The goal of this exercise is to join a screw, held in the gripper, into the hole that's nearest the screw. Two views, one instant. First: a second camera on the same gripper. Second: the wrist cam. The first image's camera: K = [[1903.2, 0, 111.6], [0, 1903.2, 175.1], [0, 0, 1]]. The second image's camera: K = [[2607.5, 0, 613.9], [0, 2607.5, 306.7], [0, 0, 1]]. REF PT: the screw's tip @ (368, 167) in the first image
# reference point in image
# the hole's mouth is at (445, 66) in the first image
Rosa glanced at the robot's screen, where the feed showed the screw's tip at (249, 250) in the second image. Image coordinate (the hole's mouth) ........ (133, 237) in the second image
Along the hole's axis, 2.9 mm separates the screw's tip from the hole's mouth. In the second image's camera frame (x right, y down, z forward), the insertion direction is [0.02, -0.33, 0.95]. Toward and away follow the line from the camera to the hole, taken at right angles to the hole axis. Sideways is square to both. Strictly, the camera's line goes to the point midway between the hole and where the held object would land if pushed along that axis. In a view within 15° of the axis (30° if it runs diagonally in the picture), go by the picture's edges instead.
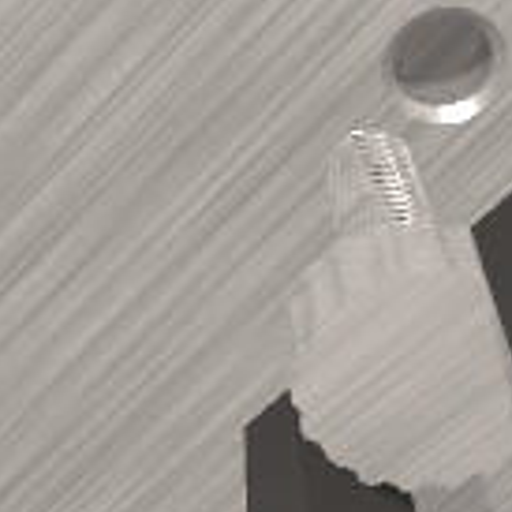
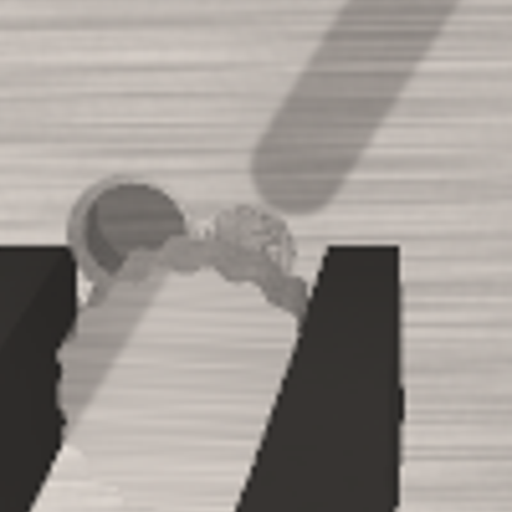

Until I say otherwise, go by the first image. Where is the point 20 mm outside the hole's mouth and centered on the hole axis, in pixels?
(507, 207)
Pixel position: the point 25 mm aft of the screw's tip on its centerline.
(423, 380)
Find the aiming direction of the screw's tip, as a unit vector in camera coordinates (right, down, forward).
[0.00, -0.46, 0.89]
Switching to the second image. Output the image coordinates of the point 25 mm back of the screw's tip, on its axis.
(191, 394)
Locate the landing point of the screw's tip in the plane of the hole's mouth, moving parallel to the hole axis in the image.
(256, 235)
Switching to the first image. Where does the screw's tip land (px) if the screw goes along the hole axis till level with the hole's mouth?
(362, 147)
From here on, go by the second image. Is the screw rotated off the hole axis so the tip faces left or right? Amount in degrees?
Left, 1°
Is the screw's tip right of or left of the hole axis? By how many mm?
Right, 7 mm
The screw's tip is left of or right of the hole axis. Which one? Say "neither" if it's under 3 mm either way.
Right
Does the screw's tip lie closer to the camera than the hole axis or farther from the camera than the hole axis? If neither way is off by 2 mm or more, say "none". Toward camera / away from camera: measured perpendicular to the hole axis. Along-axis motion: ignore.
Closer
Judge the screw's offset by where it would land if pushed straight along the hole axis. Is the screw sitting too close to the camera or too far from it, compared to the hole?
Too close
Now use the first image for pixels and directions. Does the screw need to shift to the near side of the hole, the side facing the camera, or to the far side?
near
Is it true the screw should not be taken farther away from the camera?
Yes
